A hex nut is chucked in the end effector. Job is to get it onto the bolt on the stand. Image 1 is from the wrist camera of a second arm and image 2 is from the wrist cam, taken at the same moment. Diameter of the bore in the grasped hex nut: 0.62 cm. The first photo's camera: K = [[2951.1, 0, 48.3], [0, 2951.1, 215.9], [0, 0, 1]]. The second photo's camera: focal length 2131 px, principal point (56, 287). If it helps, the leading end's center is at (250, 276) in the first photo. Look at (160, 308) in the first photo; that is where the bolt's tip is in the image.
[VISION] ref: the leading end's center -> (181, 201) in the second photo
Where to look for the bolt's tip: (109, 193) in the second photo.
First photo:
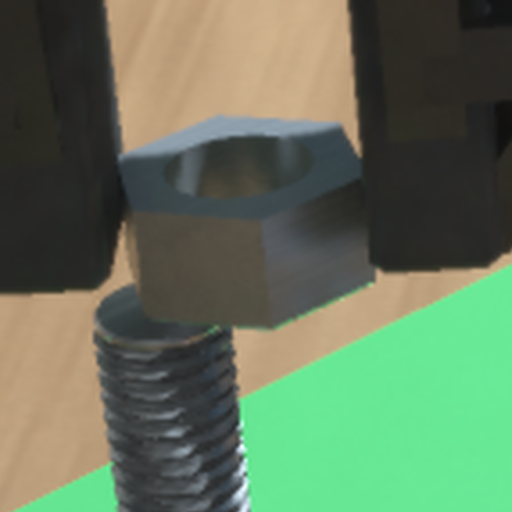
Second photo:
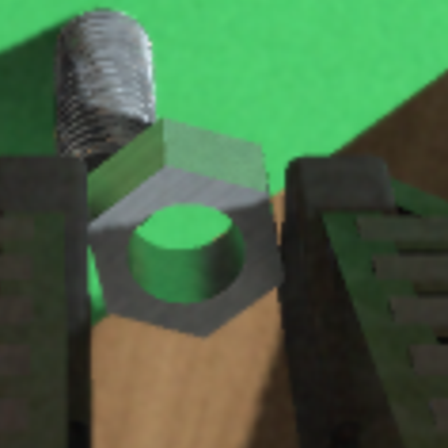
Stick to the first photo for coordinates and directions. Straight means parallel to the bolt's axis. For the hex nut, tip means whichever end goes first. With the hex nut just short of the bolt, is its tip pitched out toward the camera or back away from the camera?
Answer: Out toward the camera

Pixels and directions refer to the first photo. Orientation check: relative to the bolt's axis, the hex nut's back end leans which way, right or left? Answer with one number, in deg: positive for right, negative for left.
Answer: 0
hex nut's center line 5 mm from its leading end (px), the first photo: (238, 168)
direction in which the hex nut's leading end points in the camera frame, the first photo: [0.12, 0.90, 0.42]
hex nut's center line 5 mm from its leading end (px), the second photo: (186, 253)
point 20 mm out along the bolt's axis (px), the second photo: (119, 434)
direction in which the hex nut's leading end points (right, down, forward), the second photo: [0.00, -0.57, 0.82]
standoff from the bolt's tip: 0.11 cm
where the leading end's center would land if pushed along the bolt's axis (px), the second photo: (180, 189)
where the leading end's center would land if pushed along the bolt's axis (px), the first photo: (252, 300)
